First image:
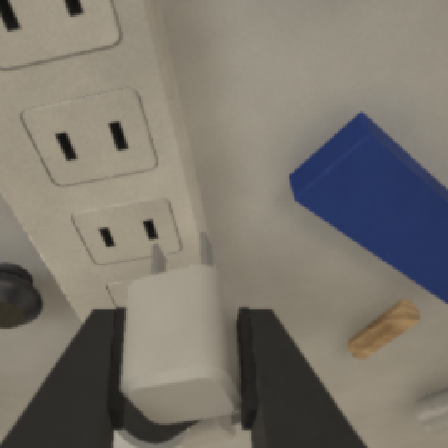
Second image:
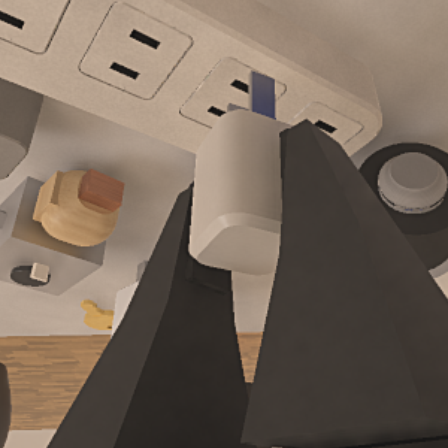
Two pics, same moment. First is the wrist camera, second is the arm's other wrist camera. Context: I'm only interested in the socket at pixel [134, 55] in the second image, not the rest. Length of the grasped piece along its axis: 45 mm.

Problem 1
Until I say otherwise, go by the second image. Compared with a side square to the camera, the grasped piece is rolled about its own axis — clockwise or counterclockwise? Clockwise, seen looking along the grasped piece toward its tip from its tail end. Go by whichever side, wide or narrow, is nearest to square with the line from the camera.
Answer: clockwise
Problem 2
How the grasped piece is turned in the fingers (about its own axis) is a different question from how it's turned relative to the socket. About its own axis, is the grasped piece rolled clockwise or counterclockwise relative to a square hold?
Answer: counterclockwise
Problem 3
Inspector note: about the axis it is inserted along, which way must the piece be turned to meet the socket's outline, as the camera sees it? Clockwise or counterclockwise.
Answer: clockwise
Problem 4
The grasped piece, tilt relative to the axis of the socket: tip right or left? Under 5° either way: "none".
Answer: none
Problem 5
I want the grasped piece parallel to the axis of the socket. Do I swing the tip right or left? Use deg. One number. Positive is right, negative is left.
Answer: -1
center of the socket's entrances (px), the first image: [92, 141]
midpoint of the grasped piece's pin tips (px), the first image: [182, 245]
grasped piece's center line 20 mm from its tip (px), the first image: [182, 307]
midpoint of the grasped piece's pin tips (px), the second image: [250, 91]
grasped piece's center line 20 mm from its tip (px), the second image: [249, 155]
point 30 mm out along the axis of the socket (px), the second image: [120, 142]
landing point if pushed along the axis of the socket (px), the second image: [248, 58]
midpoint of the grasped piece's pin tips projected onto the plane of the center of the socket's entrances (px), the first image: [180, 210]
